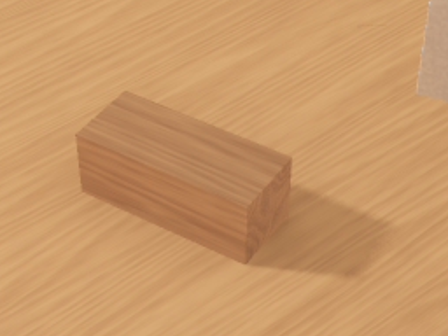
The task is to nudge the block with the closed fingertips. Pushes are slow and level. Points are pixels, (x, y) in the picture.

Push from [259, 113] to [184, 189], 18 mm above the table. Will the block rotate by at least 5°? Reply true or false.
true
